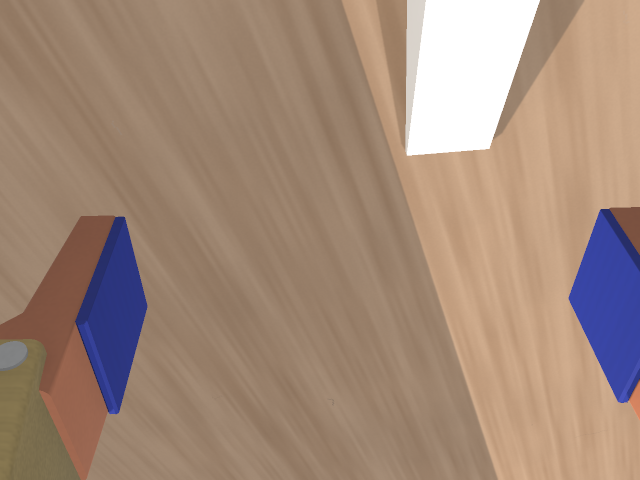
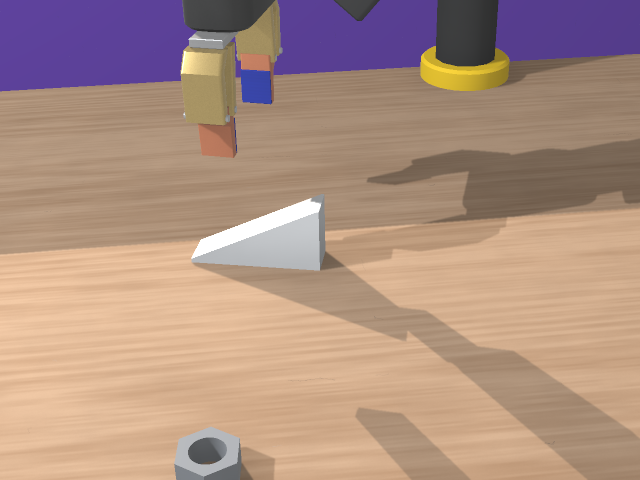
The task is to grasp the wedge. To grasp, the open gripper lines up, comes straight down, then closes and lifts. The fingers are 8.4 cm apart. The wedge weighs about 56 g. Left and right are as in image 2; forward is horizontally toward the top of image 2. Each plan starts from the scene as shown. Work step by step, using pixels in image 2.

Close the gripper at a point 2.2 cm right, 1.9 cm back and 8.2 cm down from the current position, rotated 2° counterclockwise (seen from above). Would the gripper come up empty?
Open fingertips: (261, 268) and (288, 211)
Their height above the table: 0.5 cm
Way in: clear.
The fingers overlap it by 3.0 cm from their tips.
Width at the pads: 2.6 cm
Once gripped, the pads press on it head-on.
Weight: about 56 g
Center of mass: (276, 238), 0.6 cm horizontally from the middle of where it's gripped
The pads can hold that.
Answer: No.

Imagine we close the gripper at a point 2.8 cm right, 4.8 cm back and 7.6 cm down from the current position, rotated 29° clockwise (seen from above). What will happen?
Open fingertips: (238, 277) and (321, 229)
Their height above the table: 1.1 cm
Way in: clear.
The fingers overlap it by 3.6 cm from their tips.
Width at the pads: 4.0 cm
Once gripped, the pads press on it head-on.
Weight: about 56 g
Center of mass: (276, 238), 1.3 cm horizontally from the middle of where it's gripped
The pads can hold that.
Answer: It's held firmly, and lifts cleanly.

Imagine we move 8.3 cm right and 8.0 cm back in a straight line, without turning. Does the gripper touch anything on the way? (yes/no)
Path of the gripper's tip: (240, 126) to (361, 175)
Height above the table: 8.7 cm to 8.7 cm
Nothing is in the way.
Answer: no

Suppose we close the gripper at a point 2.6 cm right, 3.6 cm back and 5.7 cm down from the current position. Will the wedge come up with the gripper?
Open fingertips: (261, 251) and (292, 193)
Their height above the table: 2.9 cm
Way in: clear.
The fingers overlap it by 0.9 cm from their tips.
Width at the pads: 2.7 cm
Once gripped, the pads press on it about 5° from head-on.
Weight: about 56 g
Center of mass: (276, 238), 0.4 cm horizontally from the middle of where it's gripped
The pads can hold that.
Answer: Yes.

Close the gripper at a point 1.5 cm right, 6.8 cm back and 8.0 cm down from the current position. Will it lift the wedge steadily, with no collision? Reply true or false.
Open fingertips: (244, 307) and (278, 242)
Their height above the table: 0.7 cm
Way in: a finger hits the wedge at (293, 204).
Answer: false

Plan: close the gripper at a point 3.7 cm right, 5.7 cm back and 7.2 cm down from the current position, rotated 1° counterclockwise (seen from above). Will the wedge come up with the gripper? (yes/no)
Open fingertips: (278, 286) and (307, 224)
Their height above the table: 1.5 cm
Way in: clear.
The fingers overlap it by 3.0 cm from their tips.
Width at the pads: 2.8 cm
Once gripped, the pads press on it head-on.
Weight: about 56 g
Center of mass: (276, 238), 1.7 cm horizontally from the middle of where it's gripped
The pads can hold that.
Answer: yes
